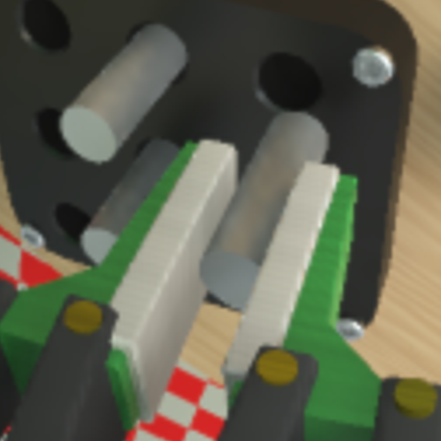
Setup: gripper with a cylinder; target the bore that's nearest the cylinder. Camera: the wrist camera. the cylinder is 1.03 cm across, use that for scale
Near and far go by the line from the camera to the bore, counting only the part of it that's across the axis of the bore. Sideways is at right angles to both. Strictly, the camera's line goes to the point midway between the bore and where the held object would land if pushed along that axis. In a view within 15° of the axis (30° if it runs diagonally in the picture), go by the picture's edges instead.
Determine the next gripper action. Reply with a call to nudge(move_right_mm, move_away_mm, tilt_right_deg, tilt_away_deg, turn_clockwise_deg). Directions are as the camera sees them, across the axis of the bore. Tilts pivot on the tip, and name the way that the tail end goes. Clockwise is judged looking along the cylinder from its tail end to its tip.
nudge(-6.0, -1.6, -2, 2, 0)

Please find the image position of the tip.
(298, 137)

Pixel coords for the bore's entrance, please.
(287, 86)

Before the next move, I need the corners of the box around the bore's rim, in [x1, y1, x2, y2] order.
[256, 56, 318, 113]

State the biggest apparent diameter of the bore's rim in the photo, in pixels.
66 px

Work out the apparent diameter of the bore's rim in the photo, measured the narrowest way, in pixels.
52 px

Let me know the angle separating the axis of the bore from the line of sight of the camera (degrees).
38°

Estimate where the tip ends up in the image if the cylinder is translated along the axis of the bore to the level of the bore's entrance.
(313, 109)
